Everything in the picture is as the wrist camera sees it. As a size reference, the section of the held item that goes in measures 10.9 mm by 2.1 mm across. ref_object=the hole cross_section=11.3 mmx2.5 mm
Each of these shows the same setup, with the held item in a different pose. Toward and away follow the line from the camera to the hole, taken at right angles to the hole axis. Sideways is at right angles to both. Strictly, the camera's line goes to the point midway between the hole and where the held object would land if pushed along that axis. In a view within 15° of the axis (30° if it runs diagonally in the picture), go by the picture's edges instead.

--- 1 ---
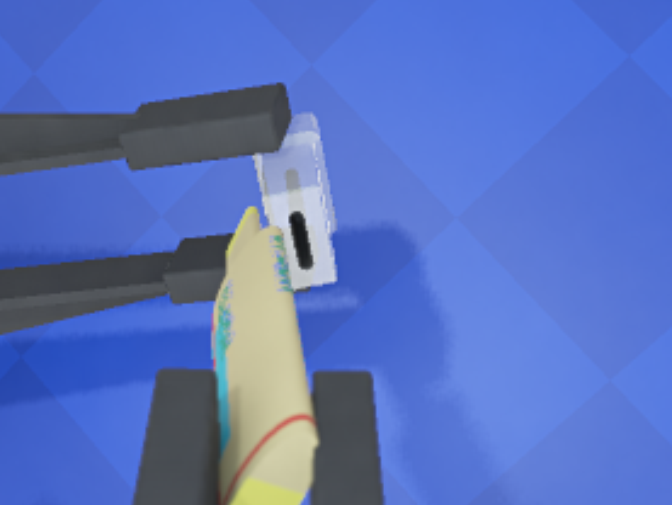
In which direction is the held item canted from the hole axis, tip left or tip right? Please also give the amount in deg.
Left, 2 degrees
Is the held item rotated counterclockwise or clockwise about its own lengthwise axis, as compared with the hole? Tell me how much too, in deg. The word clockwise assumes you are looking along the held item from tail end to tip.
Clockwise, 37 degrees
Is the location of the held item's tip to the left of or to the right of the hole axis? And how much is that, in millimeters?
Left, 10 mm
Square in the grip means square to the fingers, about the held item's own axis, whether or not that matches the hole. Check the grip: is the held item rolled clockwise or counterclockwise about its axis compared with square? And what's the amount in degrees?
Clockwise, 26 degrees
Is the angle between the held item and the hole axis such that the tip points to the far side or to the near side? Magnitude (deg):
Near side, 1 degree
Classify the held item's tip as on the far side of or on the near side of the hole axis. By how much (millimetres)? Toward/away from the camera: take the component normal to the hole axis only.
Near side, 3 mm

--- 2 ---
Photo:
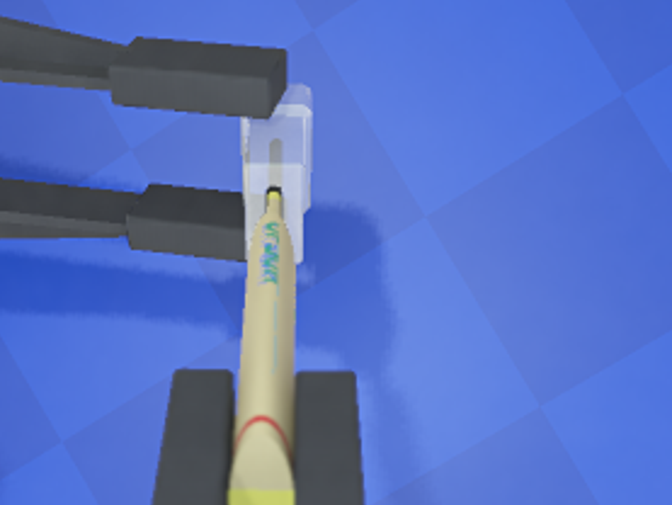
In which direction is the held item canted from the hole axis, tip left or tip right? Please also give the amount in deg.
0 degrees
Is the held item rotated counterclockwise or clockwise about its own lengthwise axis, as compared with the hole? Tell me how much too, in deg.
0 degrees
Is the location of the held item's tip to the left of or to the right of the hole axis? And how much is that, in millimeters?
0 mm
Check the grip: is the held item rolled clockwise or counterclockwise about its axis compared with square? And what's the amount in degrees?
0 degrees
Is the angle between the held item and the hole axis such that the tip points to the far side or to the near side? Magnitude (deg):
0 degrees
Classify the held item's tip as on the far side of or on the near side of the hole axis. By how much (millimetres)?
0 mm

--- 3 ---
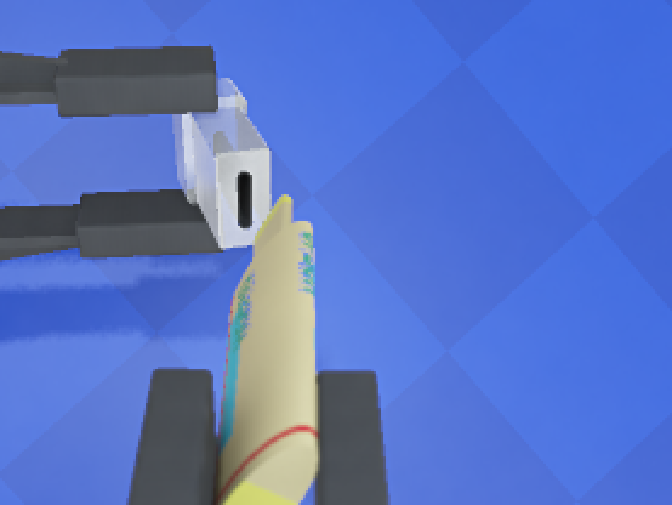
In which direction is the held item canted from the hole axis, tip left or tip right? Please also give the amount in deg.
Right, 16 degrees
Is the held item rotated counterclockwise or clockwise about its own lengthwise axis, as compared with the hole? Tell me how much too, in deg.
Clockwise, 31 degrees
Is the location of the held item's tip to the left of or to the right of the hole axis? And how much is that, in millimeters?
Right, 3 mm
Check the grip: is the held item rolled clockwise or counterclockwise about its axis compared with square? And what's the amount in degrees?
Clockwise, 31 degrees
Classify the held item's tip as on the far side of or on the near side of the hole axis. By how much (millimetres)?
Near side, 1 mm

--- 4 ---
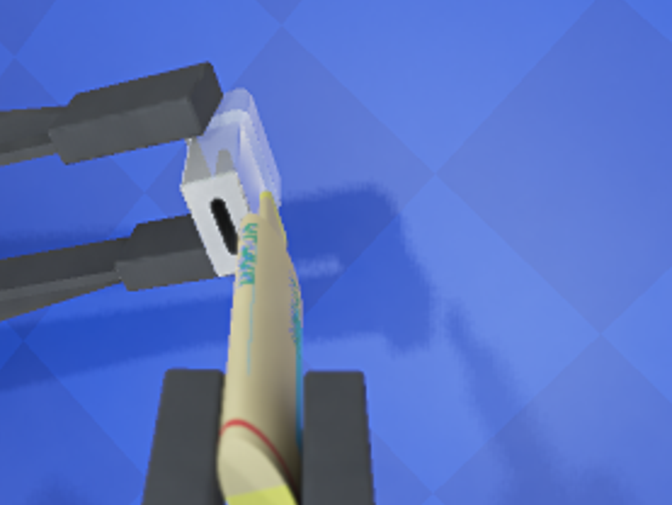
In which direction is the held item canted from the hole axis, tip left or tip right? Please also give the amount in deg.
0 degrees
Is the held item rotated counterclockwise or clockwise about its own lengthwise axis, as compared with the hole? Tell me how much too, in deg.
Clockwise, 1 degree
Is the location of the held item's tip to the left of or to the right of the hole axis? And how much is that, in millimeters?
Right, 8 mm
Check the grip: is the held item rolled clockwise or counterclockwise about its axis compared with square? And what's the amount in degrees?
Counterclockwise, 17 degrees
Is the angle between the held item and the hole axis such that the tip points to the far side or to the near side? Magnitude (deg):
0 degrees
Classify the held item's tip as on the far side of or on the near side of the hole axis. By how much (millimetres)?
Near side, 3 mm

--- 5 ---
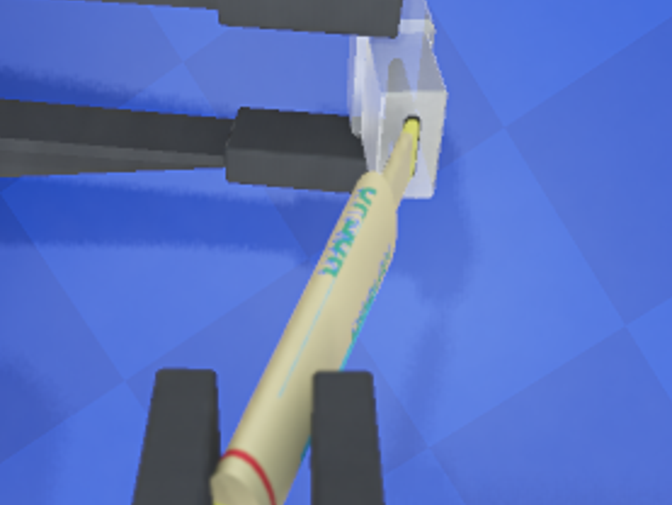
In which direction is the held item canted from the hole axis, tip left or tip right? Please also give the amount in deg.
Right, 27 degrees
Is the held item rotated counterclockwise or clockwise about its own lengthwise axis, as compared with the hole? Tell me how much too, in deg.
Counterclockwise, 1 degree
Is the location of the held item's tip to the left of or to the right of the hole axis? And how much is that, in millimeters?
Right, 1 mm
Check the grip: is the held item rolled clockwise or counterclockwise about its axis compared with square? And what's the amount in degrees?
Counterclockwise, 2 degrees
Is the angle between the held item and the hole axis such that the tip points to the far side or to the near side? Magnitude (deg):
Near side, 3 degrees
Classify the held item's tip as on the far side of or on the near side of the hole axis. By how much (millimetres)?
Near side, 1 mm

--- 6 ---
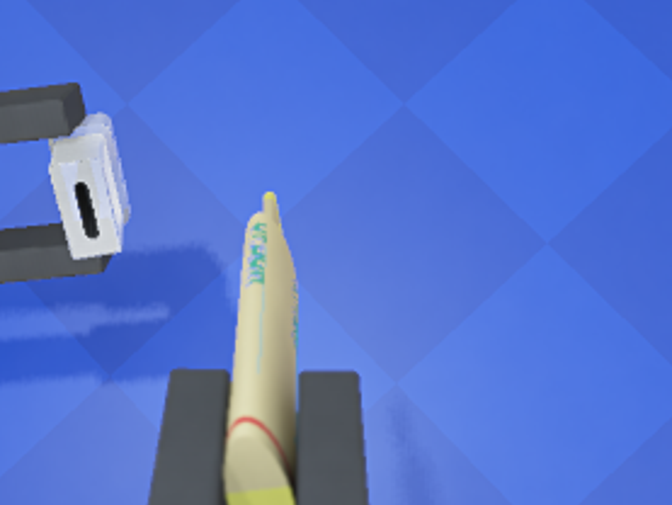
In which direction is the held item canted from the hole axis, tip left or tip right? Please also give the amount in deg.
Right, 10 degrees
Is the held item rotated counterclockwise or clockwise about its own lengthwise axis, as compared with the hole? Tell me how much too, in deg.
Counterclockwise, 3 degrees
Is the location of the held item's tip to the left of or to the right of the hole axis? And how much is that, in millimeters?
Right, 34 mm
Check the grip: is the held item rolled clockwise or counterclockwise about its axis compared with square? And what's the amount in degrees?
Counterclockwise, 10 degrees
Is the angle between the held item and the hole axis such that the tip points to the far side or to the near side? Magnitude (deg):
Near side, 9 degrees
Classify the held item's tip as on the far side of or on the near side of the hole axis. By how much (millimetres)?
Near side, 3 mm

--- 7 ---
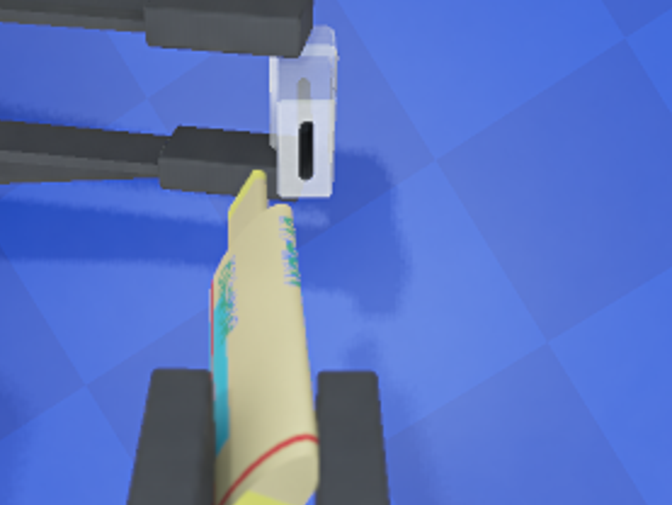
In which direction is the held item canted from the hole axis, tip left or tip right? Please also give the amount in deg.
Left, 3 degrees
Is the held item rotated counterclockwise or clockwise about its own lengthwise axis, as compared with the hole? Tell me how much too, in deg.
Clockwise, 31 degrees
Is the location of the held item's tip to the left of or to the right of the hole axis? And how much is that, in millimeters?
Left, 11 mm
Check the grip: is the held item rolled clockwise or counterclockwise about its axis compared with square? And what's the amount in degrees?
Clockwise, 31 degrees
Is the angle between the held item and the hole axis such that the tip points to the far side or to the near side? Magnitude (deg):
Near side, 3 degrees
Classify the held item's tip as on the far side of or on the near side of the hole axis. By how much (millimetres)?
0 mm

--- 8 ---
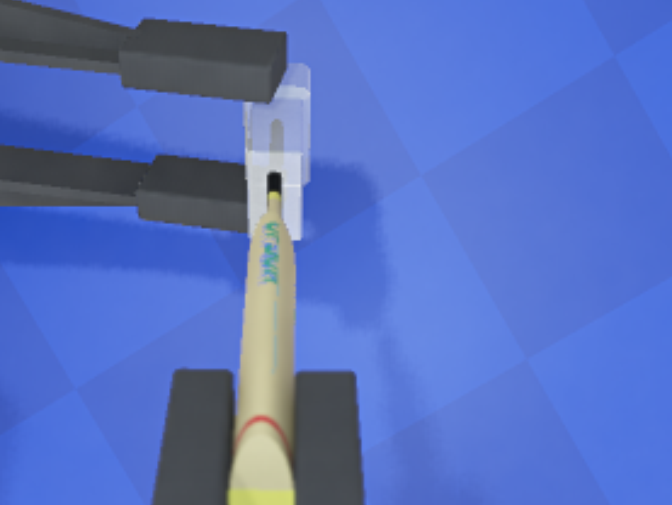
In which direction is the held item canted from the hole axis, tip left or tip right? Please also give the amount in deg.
0 degrees
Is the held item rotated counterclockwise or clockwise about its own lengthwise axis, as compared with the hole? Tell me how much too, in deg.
0 degrees
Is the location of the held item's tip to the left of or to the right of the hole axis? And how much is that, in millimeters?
0 mm
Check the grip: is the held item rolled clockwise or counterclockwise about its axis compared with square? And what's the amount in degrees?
0 degrees
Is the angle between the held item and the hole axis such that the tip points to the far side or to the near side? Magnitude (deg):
Far side, 5 degrees
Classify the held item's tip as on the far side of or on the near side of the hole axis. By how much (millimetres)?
Near side, 5 mm
